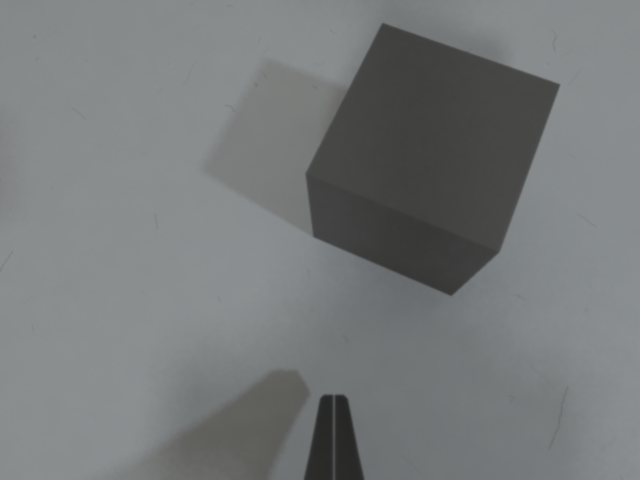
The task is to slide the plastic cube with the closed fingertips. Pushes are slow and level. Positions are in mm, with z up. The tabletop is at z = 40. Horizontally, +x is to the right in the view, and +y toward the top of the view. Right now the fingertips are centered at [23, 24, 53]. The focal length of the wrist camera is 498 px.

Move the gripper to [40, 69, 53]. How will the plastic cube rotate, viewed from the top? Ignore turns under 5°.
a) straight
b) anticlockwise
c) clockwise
a
